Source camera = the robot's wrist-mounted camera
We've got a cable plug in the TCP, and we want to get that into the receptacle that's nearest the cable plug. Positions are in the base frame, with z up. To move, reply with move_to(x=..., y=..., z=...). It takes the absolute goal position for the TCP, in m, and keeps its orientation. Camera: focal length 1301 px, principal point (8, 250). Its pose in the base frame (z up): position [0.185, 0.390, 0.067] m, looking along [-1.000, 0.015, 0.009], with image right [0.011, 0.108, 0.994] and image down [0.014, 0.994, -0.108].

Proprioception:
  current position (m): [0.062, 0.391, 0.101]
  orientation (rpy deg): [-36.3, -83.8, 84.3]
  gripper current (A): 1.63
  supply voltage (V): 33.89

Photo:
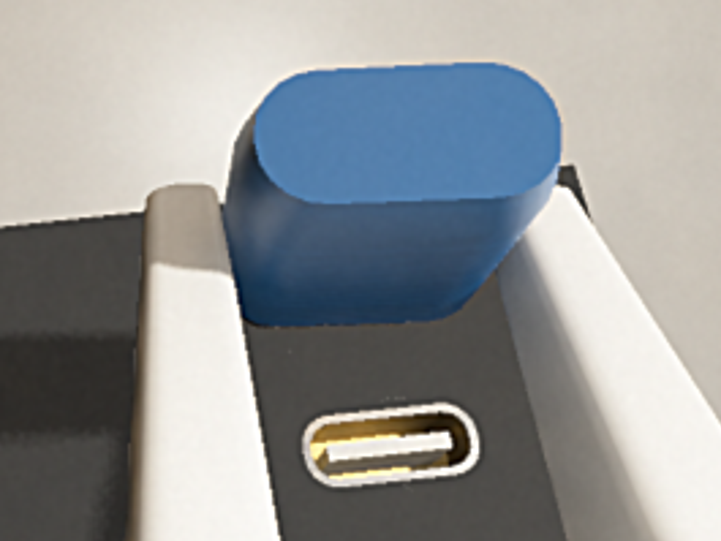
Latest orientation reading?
[-36.3, -83.8, 84.3]
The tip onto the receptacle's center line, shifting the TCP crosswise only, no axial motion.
move_to(x=0.066, y=0.399, z=0.114)
